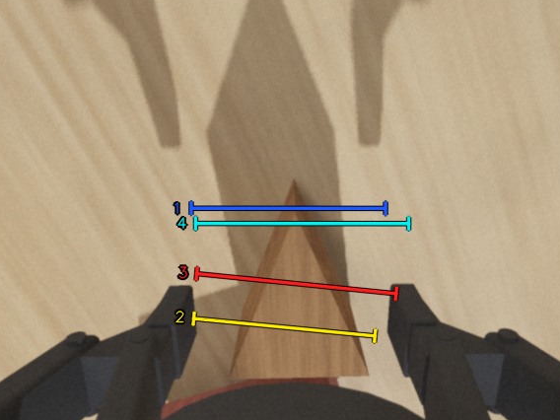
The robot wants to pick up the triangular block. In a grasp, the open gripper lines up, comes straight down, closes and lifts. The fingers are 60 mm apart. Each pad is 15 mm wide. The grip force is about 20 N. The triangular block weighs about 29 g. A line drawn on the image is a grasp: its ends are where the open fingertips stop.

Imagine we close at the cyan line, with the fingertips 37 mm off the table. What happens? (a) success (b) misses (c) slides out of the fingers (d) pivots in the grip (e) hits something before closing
a
